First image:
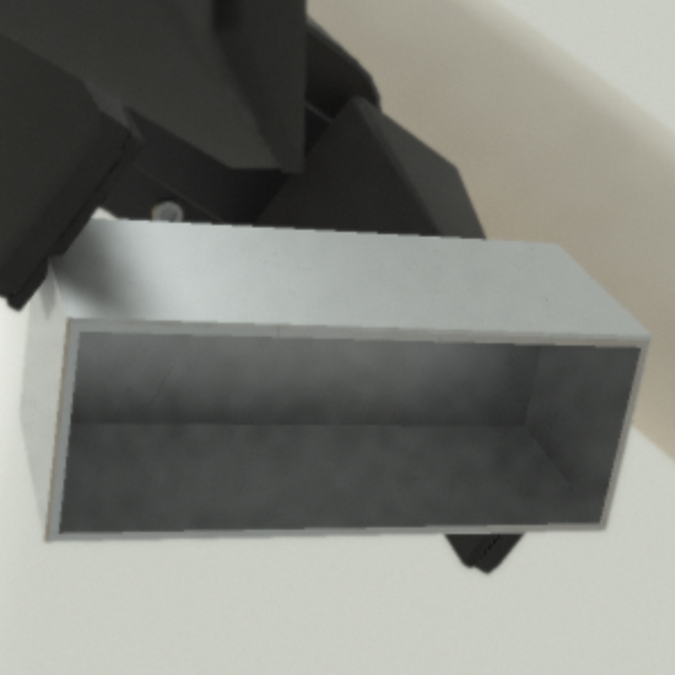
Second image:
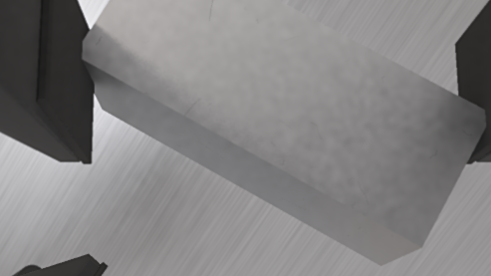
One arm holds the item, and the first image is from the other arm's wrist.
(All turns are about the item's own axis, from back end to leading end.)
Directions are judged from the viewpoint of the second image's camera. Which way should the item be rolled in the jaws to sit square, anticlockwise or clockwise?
Anticlockwise
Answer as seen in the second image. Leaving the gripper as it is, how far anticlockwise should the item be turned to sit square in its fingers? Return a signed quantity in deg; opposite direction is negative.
30
